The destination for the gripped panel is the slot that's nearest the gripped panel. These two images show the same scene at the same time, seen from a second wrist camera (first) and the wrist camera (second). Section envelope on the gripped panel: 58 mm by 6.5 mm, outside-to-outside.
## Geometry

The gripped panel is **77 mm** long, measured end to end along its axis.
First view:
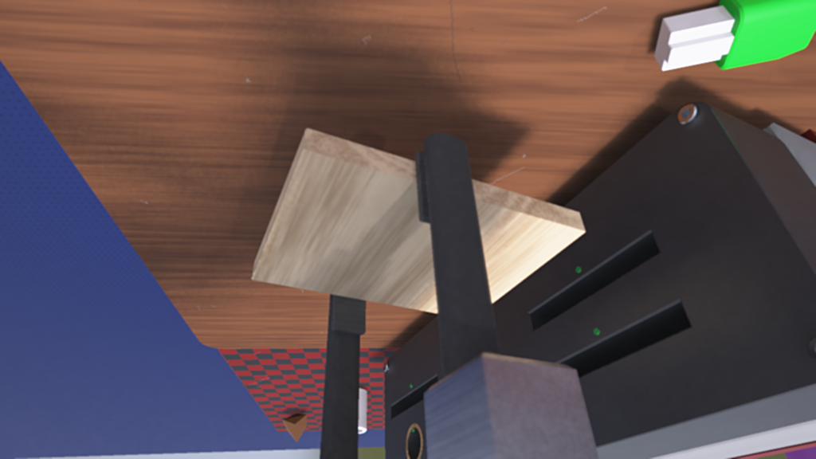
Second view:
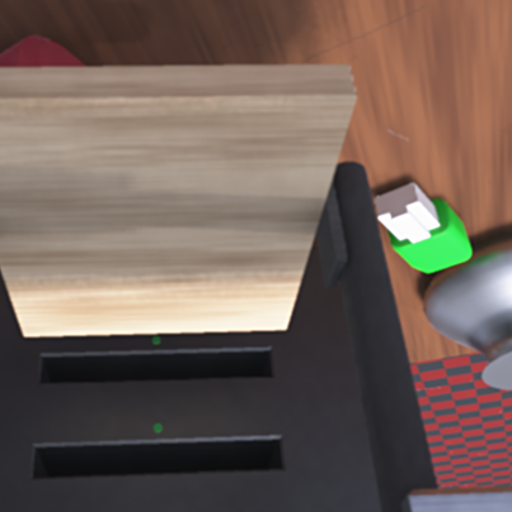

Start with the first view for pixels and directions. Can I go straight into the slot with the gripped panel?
Yes. It's lined up and straight, so slide it straight in.
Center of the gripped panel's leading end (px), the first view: [518, 272]
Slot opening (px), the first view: [584, 287]
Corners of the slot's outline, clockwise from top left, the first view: [528, 313], [650, 232], [658, 252], [532, 330]
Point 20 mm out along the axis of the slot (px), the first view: [536, 276]
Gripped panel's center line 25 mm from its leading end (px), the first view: [449, 256]
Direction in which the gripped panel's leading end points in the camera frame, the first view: [0.90, 0.23, 0.37]
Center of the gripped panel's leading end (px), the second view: [155, 319]
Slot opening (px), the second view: [156, 365]
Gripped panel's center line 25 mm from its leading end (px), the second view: [154, 264]
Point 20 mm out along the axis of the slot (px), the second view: [156, 332]
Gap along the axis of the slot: 27 mm
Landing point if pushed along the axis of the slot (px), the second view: [156, 366]
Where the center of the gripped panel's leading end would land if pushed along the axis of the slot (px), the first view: [584, 288]
